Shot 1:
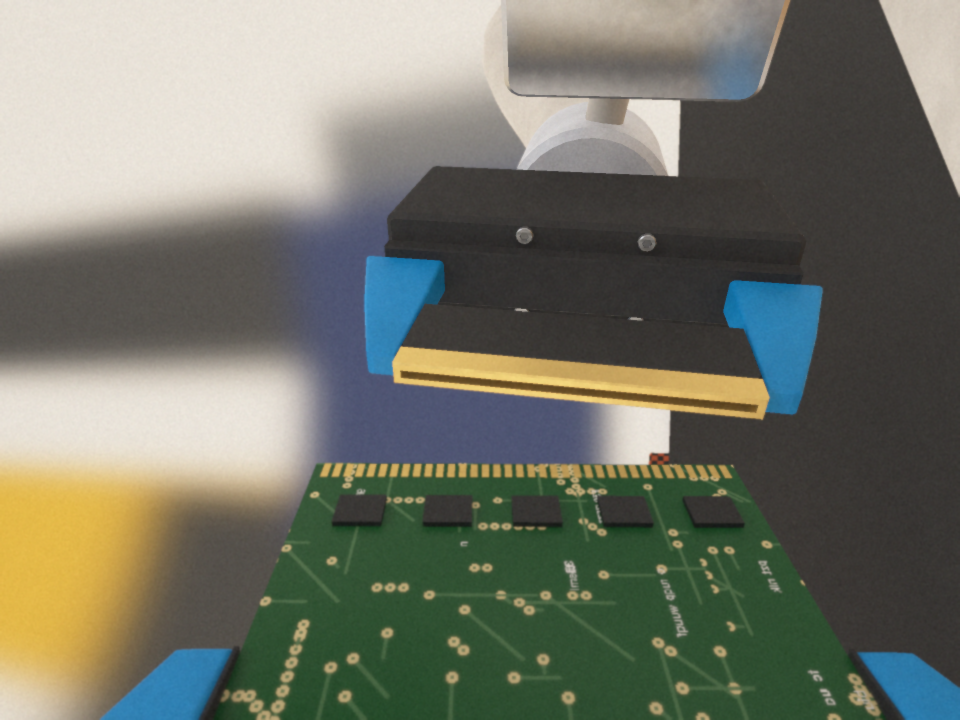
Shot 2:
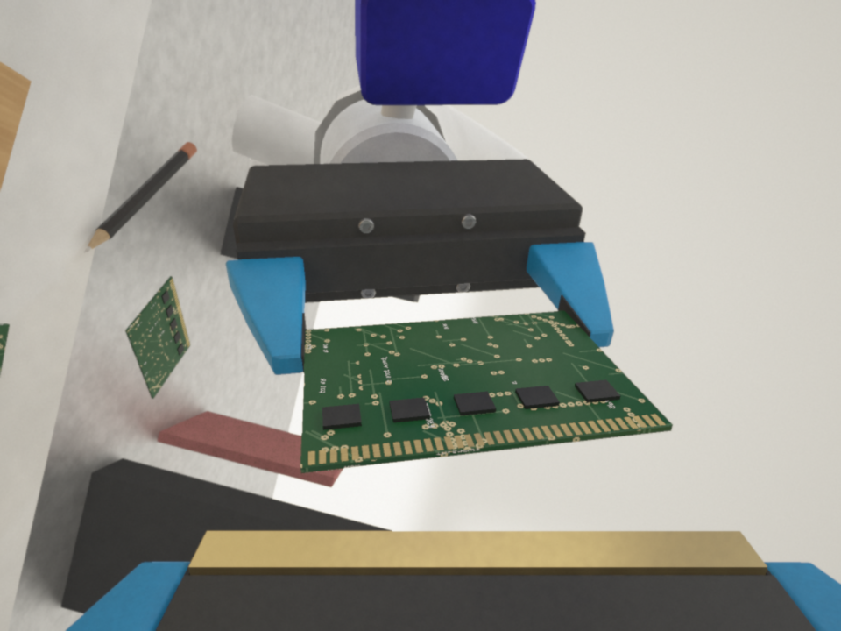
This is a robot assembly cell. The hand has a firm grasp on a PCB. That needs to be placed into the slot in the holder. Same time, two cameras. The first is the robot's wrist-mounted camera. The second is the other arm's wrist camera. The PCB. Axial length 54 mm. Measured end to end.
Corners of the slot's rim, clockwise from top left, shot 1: [405, 370], [752, 404], [749, 412], [406, 378]
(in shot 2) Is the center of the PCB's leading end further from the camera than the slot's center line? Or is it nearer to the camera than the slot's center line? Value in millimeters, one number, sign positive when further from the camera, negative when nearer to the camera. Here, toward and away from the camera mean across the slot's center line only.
+2
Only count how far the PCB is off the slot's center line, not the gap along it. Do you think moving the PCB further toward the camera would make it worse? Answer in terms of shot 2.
No
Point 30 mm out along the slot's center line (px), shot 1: [561, 492]
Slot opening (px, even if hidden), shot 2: [472, 543]
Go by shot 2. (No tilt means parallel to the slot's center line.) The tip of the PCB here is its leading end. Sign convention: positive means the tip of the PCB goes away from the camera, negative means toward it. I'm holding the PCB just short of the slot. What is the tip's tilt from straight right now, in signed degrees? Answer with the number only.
7
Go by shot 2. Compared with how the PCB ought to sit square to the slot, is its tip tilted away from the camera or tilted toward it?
Away from the camera
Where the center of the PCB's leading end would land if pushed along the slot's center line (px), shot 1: [537, 389]
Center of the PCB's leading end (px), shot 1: [524, 466]
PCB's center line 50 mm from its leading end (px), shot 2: [442, 328]
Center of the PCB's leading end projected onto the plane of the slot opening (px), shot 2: [519, 545]
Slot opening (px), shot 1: [570, 390]
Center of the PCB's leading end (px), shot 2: [497, 448]
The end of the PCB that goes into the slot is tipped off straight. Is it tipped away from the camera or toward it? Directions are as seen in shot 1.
away
